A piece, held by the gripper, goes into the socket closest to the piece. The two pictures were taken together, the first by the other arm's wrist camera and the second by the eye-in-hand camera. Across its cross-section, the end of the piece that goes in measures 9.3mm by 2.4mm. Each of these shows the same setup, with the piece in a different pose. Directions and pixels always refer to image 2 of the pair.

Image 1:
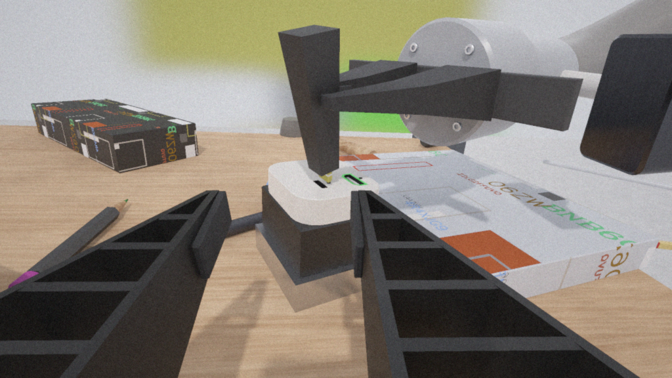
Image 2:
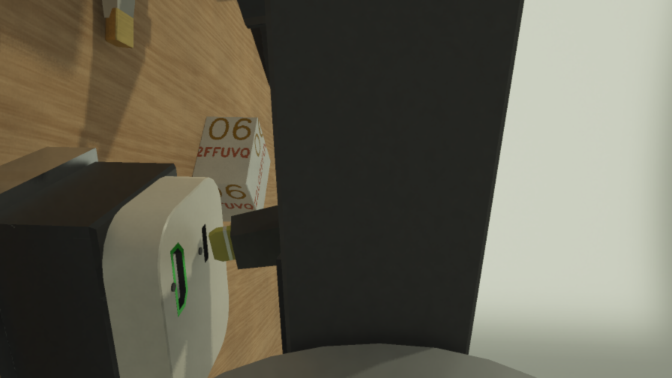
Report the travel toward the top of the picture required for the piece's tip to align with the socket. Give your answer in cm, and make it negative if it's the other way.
0.07

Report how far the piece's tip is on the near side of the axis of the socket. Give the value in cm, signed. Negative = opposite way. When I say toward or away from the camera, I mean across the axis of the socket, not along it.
0.22

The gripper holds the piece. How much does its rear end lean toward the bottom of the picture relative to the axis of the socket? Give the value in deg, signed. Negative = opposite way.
-11.7

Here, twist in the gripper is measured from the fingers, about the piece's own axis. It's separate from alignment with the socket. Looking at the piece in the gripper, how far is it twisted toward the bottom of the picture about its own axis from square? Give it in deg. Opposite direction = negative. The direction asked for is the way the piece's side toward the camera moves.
-0.5

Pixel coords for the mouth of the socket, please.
(205, 243)

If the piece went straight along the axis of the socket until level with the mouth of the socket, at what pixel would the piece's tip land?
(202, 245)

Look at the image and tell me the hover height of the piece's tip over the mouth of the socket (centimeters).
0.25 cm

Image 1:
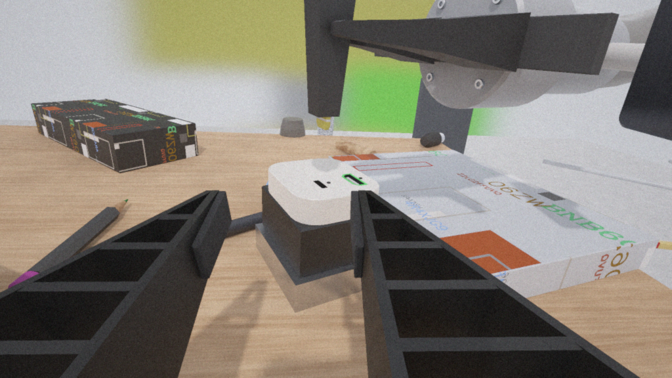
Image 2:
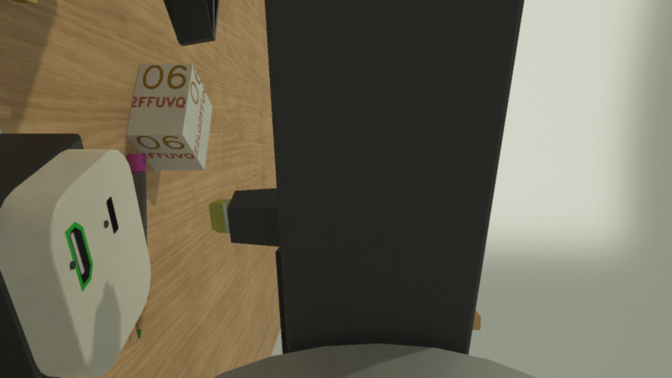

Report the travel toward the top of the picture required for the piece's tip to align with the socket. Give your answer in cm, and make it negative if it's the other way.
0.00

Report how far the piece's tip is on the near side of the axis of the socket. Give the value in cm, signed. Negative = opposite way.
0.00

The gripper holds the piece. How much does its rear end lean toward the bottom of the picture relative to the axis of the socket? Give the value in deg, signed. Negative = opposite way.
0.0

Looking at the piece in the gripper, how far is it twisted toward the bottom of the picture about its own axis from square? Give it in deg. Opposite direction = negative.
0.0

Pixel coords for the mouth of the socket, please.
(112, 215)

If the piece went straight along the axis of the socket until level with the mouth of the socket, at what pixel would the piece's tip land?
(112, 215)

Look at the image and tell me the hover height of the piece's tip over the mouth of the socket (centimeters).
2.66 cm

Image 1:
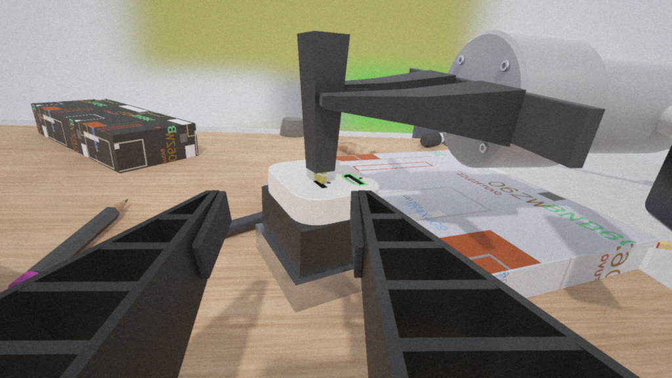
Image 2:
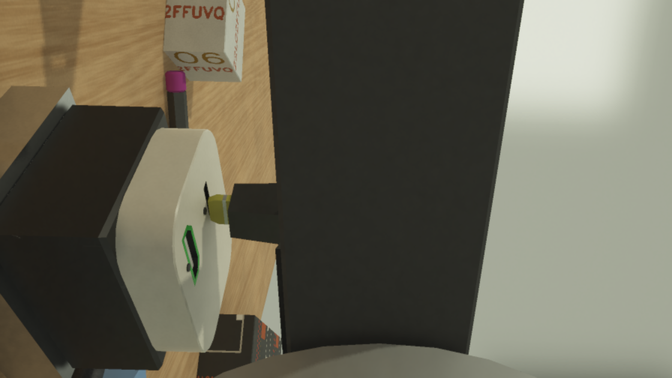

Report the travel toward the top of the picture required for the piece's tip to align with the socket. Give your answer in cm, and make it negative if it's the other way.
0.26

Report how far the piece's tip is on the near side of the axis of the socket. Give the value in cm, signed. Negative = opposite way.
-0.10

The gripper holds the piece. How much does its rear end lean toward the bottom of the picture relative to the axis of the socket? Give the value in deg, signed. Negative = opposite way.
2.5

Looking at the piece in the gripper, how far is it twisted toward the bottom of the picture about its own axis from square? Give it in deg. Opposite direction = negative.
17.0

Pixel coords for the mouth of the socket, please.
(207, 198)

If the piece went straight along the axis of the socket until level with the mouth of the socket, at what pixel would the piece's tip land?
(208, 208)

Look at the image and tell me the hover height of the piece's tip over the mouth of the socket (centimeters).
0.04 cm
